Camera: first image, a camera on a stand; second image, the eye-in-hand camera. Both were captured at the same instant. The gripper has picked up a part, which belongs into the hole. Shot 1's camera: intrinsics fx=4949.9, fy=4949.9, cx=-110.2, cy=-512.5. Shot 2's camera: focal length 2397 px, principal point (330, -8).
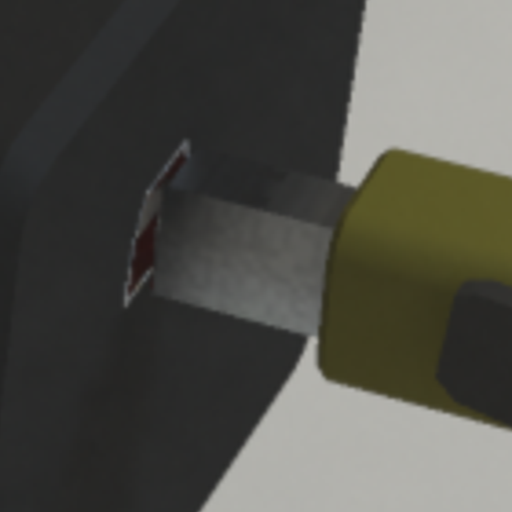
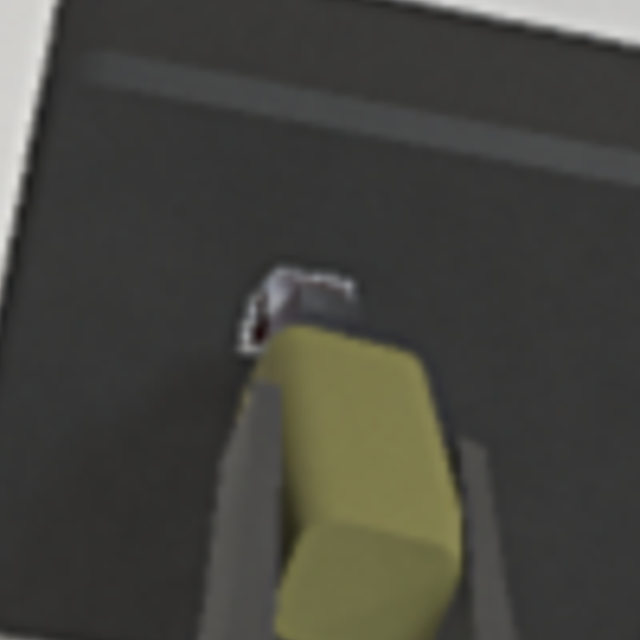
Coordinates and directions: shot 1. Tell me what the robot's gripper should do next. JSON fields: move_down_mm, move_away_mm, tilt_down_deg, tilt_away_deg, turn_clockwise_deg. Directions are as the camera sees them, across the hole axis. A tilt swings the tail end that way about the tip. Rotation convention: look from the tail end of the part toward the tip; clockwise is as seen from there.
{"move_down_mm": 0.5, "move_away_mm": -1.1, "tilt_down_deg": 6, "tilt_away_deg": 0, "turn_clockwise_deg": -7}
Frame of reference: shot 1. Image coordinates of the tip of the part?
(174, 214)
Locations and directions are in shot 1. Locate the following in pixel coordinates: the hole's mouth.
(159, 217)
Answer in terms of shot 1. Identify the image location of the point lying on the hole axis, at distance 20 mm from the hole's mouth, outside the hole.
(449, 326)
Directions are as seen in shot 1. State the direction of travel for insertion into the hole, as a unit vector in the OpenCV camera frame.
[-0.89, -0.29, 0.35]
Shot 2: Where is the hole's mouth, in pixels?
(303, 317)
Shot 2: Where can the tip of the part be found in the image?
(316, 326)
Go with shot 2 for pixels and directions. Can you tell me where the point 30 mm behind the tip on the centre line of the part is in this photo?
(352, 525)
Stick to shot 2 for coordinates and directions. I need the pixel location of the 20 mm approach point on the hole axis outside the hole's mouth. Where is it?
(305, 456)
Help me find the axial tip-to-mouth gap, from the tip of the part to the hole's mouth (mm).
0.6 mm
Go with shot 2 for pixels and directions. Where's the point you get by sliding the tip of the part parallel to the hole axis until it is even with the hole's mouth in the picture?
(316, 322)
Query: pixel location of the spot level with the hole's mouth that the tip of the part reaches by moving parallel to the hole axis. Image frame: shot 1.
(166, 211)
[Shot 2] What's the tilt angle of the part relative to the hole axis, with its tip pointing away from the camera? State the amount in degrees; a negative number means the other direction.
+3
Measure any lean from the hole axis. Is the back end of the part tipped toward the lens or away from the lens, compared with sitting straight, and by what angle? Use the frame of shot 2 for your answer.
Toward the lens, 3°
